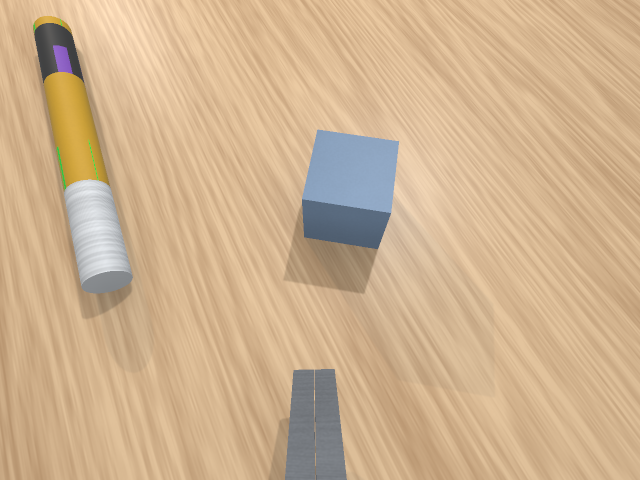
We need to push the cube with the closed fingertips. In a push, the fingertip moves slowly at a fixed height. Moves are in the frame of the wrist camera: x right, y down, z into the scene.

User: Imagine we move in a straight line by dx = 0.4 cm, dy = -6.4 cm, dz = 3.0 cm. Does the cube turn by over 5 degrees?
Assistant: Yes.
